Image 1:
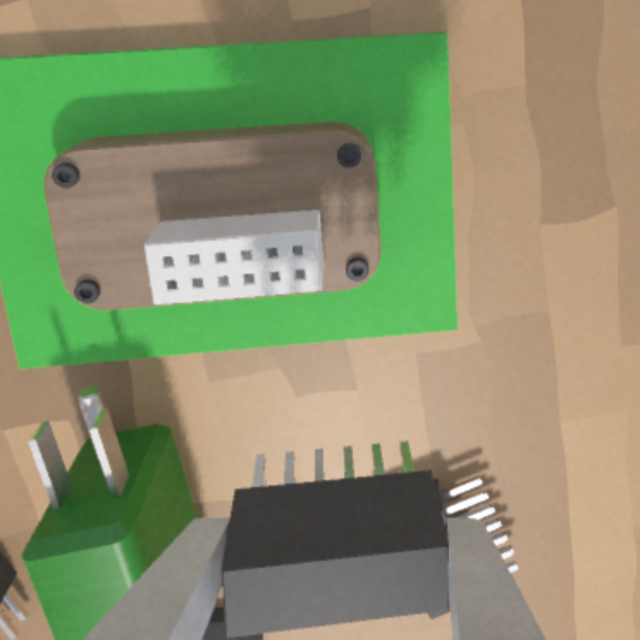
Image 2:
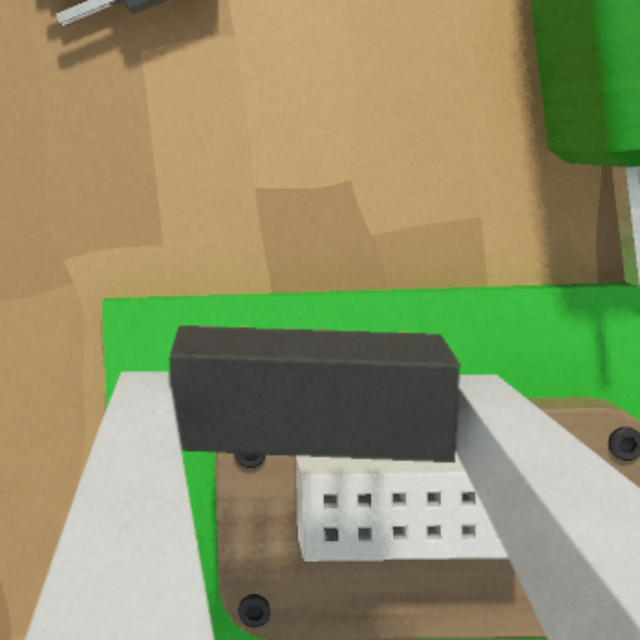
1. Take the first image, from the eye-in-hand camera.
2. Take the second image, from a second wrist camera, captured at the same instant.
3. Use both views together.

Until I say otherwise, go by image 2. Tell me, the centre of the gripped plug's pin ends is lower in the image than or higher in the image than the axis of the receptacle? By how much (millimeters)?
higher, 28.3 mm
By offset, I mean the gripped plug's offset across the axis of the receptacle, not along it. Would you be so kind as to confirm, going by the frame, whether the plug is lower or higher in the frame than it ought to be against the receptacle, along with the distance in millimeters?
Higher, 28.3 mm
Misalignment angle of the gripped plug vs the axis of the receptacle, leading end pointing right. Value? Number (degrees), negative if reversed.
3.0
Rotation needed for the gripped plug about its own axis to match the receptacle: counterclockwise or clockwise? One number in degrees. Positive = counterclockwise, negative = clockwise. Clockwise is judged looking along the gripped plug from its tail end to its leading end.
3.0
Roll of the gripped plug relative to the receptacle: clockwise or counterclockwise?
clockwise
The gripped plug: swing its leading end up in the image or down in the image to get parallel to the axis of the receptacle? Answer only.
down
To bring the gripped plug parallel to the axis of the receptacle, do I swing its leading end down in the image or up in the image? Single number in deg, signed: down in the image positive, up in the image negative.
3.5
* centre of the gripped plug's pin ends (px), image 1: [333, 463]
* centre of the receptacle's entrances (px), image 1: [234, 268]
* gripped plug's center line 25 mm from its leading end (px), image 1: [338, 581]
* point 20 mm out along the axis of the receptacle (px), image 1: [214, 319]
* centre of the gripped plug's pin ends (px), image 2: [303, 353]
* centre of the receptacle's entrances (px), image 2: [417, 517]
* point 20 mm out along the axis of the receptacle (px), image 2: [443, 561]
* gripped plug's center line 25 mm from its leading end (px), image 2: [310, 404]
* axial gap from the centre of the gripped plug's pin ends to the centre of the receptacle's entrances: 22.5 mm
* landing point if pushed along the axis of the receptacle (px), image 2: [290, 327]
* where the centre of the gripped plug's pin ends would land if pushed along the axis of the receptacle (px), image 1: [336, 387]
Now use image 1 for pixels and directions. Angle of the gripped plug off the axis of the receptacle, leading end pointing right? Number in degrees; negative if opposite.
-2.2
